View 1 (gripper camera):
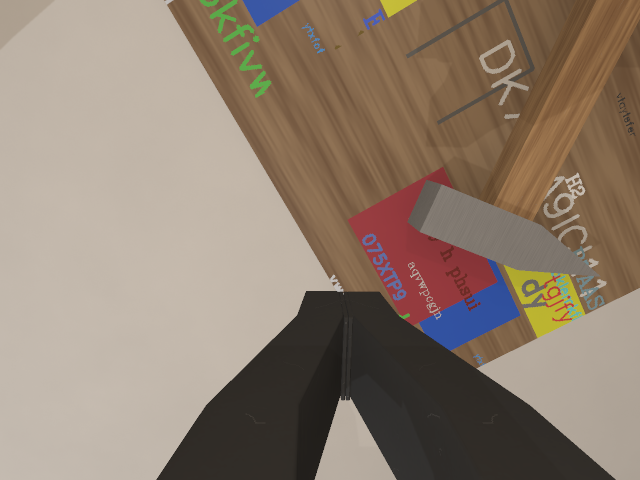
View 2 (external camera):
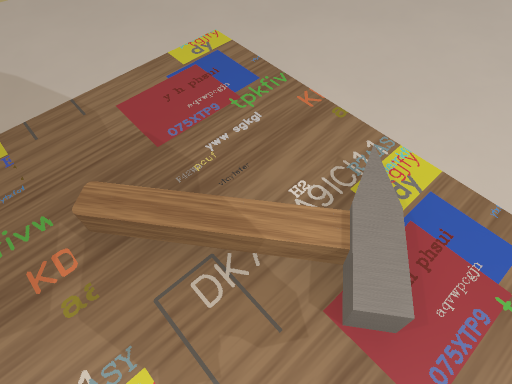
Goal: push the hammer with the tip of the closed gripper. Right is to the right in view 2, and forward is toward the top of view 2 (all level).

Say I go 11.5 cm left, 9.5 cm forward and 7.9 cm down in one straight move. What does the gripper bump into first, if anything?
Nothing
